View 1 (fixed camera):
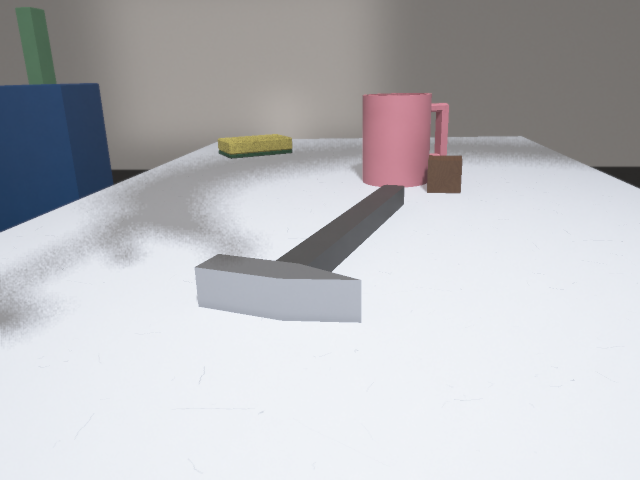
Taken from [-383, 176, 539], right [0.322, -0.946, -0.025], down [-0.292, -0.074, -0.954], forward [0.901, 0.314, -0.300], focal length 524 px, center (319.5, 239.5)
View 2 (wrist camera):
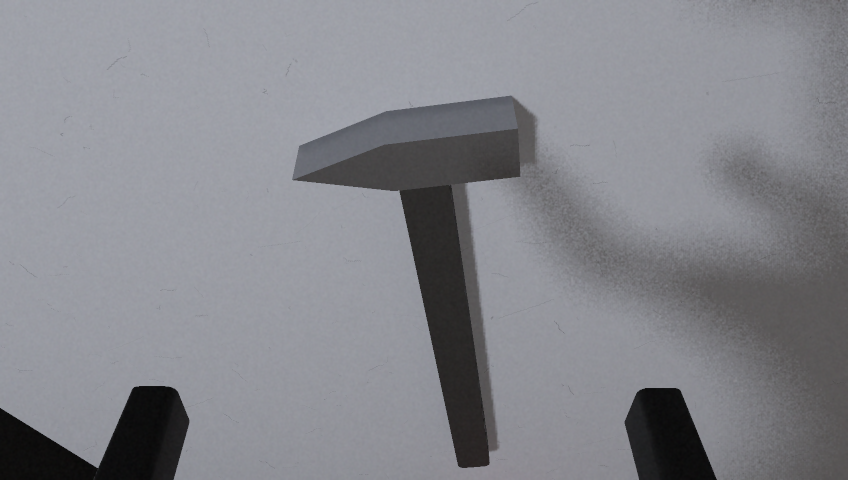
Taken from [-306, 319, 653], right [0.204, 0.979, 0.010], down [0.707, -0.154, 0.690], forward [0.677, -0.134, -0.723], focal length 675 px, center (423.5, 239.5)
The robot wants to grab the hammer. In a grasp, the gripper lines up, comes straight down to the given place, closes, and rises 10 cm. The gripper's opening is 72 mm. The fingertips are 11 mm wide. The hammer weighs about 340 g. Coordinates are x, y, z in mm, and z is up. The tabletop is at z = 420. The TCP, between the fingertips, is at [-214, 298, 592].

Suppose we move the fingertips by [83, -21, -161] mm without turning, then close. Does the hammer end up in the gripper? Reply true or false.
true

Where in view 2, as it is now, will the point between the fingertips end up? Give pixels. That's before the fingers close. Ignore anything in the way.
[405, 187]

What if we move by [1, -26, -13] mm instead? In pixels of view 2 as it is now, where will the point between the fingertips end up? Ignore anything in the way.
[272, 367]

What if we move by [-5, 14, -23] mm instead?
[480, 269]
